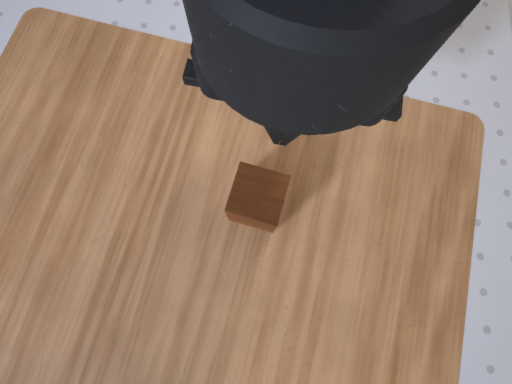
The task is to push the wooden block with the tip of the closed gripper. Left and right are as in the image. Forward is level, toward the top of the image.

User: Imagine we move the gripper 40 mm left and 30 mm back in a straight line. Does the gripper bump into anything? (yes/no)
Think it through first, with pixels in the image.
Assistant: Path of the gripper's tip: (280, 140) to (210, 189)
Height above the table: 15 mm to 15 mm
After 23 mm, a finger hits the wooden block at (239, 161).
Answer: yes
